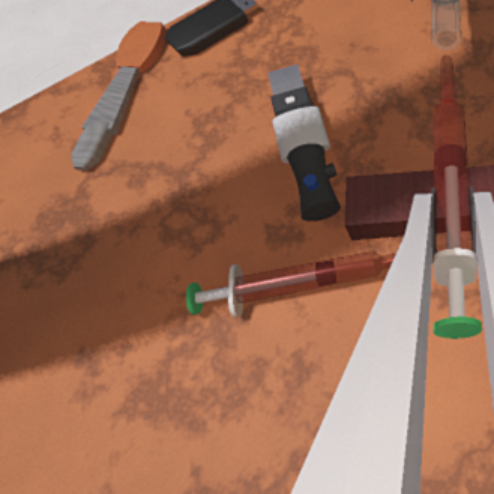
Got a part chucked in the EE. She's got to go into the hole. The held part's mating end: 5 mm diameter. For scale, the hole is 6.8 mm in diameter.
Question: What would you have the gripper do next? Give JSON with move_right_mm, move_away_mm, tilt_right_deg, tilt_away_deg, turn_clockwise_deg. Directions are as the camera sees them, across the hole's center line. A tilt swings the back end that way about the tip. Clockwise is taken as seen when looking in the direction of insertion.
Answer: {"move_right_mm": 0.1, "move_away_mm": -2.4, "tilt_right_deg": -1, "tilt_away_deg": 0, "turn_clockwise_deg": 0}
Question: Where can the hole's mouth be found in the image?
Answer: (446, 39)
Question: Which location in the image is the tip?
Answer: (446, 59)
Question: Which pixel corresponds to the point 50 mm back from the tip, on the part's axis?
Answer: (451, 184)
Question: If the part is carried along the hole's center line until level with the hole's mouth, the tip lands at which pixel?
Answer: (446, 44)
